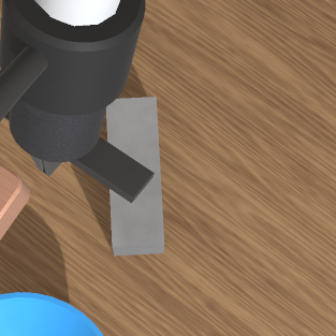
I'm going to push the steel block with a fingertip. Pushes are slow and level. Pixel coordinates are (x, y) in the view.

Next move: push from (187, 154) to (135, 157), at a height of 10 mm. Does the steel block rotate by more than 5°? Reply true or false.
true
